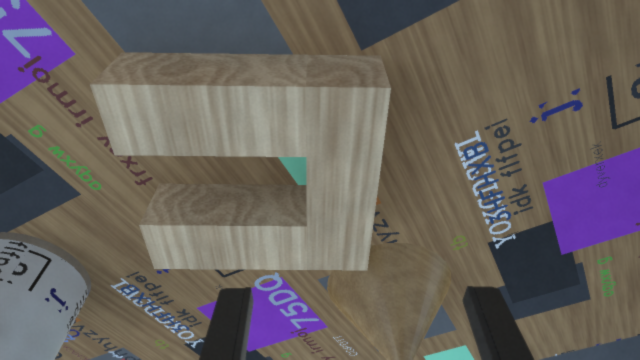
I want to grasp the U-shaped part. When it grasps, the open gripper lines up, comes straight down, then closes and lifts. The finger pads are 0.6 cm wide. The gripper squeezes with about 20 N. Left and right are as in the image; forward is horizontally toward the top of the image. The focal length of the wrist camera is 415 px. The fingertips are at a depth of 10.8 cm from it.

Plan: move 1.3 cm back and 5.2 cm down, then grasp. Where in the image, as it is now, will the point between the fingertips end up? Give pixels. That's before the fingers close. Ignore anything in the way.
[345, 199]

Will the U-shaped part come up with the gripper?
No.
